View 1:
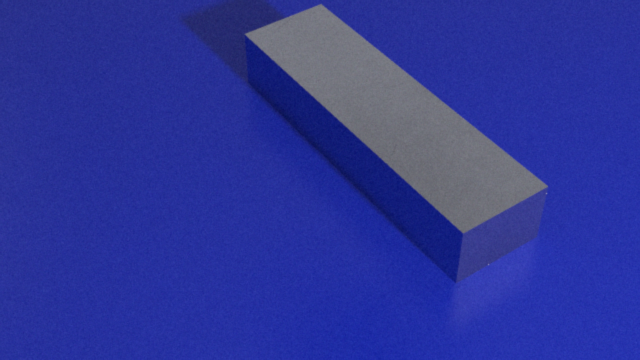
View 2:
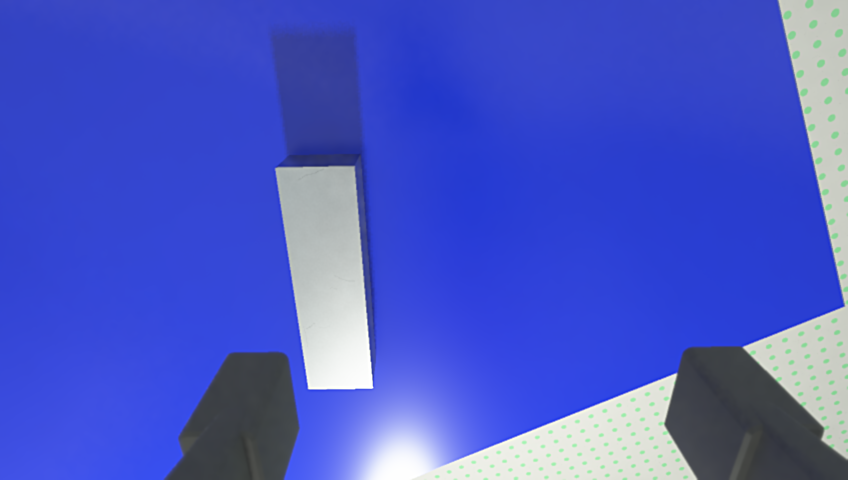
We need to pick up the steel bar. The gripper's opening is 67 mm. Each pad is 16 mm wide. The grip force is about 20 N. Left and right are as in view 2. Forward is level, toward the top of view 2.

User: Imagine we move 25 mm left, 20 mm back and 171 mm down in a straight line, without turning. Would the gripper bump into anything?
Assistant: Yes
